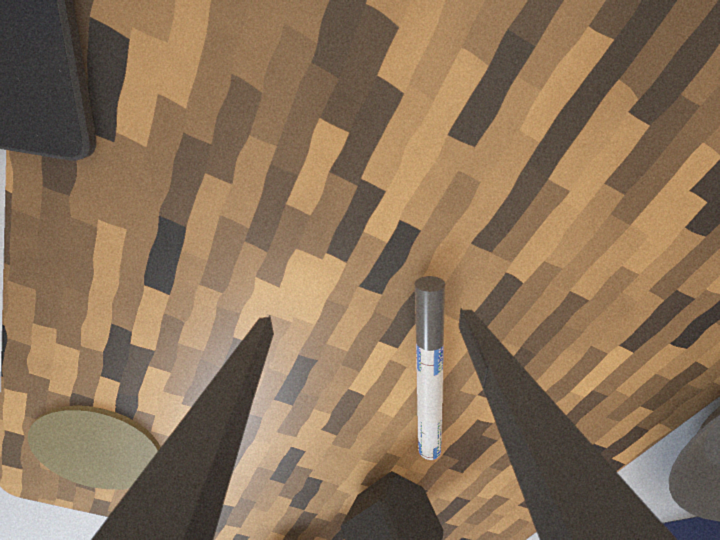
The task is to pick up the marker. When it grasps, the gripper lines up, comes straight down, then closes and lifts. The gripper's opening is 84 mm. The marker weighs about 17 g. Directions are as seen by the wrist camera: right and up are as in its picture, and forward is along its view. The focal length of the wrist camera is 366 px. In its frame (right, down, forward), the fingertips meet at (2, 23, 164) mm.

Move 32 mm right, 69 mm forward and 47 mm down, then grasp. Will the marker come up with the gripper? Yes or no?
Yes

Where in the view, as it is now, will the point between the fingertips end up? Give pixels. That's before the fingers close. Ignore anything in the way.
(413, 379)

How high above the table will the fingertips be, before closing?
6 mm
